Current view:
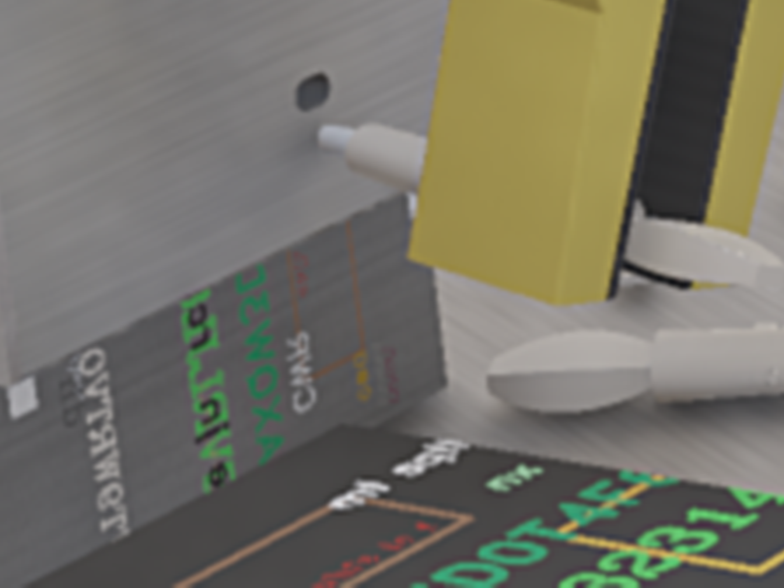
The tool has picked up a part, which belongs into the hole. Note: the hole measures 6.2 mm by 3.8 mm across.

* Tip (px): x=330, y=138
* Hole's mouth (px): x=312, y=92
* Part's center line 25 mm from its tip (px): x=512, y=195
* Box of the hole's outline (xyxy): [295, 72, 330, 112]
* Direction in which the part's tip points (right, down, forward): [-0.85, -0.22, 0.49]
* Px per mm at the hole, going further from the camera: 5.7
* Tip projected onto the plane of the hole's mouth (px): x=326, y=137

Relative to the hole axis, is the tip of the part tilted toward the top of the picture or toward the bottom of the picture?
Up

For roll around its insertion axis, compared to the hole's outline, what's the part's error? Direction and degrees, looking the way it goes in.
Clockwise 22°

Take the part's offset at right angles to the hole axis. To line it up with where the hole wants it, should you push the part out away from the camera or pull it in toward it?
Pull in

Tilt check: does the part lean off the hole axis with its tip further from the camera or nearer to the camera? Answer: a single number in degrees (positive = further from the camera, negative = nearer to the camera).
-5

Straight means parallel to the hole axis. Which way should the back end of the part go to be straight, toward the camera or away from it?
Toward the camera, by 5°.
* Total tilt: 11 degrees
